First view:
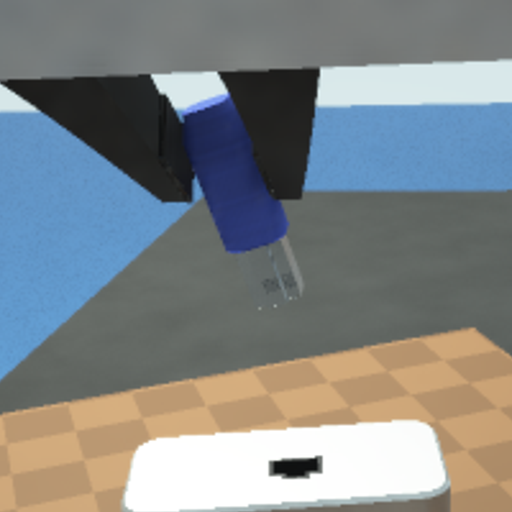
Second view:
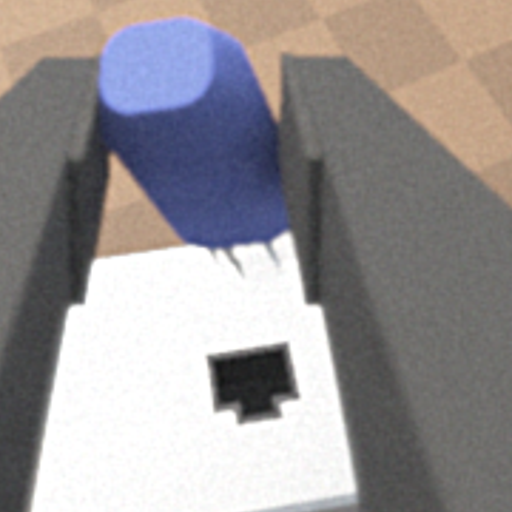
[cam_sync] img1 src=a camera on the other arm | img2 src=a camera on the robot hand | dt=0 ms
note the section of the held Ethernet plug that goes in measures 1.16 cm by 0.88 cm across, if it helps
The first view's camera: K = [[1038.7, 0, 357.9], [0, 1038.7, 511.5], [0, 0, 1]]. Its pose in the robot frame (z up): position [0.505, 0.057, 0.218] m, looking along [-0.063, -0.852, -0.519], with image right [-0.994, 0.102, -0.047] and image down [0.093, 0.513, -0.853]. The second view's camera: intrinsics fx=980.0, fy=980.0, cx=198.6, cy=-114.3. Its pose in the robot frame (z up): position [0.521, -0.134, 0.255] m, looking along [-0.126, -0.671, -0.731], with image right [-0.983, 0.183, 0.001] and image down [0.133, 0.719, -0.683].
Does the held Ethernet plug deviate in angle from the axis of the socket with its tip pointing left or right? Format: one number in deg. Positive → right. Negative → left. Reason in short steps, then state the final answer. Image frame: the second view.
Tip at (261, 238)
30 mm back along its center line: (202, 139)
If it were straight, that would be at (275, 119)
The difference has a component of 69.8 px left
At about 9.48 px/mm, that's 69.8 / 9.48 = 7.4 mm
Its back end leans asin(7.4 / 30) = 14° that way, so its tip points right
Answer: 14

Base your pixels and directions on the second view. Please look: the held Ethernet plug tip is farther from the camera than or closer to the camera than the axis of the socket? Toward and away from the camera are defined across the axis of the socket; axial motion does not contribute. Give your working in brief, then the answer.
The second view: tip at (261, 238), socket at (252, 376)
The first view: tip at (280, 297), socket at (295, 466)
Let g be the gap along the axis, d the offset away from the second view's camera, and s the offset to the right in the second view
s ≈ -0.9 mm
In the second view it looks 15.9 mm out along the axis: 0.29 g + 0.96 d + 0.01 s = 15.9
In the first view it looks 40.9 mm out along the axis: 0.88 g + 0.45 d - 0.16 s = 40.9
Solving: g = 44.8 mm, d = 3.1 mm
Answer: Farther

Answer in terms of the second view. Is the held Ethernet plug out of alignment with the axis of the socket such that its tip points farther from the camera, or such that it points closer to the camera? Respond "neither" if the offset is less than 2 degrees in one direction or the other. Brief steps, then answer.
Tip at (261, 238)
30 mm back along its center line: (202, 139)
If it were straight, that would be at (275, 119)
The difference has a component of 25.8 px closer to the camera
At about 8.51 px/mm, that's 25.8 / 8.51 = 3.0 mm
Its back end leans asin(3.0 / 30) = 6° that way, so its tip points farther from the camera
Answer: Farther

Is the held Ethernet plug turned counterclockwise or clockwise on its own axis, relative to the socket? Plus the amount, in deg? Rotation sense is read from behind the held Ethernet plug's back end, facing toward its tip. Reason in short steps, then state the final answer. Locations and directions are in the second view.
Across its tip, its midline runs from (218, 243) to (306, 233)
Matched to the socket, that would run from (218, 249) to (305, 227)
So it's rolled about 8° clockwise
Answer: 8 degrees clockwise
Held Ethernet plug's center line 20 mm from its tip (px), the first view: (250, 219)
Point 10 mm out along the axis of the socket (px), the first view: (292, 432)
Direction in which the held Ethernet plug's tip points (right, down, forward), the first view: [0.31, 0.79, 0.53]
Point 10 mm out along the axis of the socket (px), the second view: (254, 355)
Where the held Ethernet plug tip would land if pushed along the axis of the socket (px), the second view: (248, 354)
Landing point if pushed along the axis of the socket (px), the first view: (295, 460)
